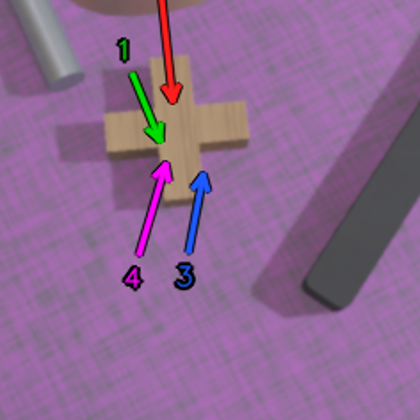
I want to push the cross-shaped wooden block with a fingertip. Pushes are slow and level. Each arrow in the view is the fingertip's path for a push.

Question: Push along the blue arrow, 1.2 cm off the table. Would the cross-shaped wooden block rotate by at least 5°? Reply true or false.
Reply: true

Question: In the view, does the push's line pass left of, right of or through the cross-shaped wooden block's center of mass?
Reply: Right of it

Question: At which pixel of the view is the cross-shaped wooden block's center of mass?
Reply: [176, 131]

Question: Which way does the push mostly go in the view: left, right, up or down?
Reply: up
